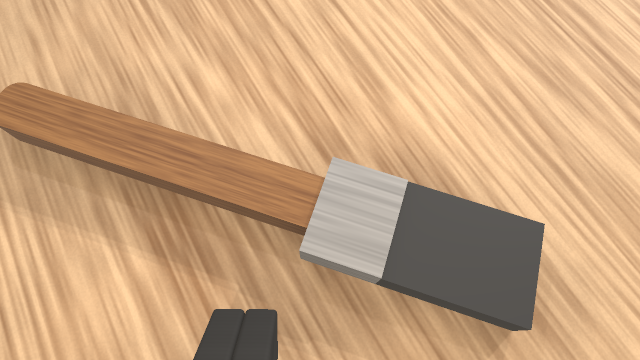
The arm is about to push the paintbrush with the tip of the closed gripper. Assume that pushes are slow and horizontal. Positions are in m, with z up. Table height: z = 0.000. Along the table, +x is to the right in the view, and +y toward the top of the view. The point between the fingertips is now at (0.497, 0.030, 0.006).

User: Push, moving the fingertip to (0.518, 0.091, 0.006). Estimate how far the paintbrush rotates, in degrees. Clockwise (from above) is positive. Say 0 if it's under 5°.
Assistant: -18
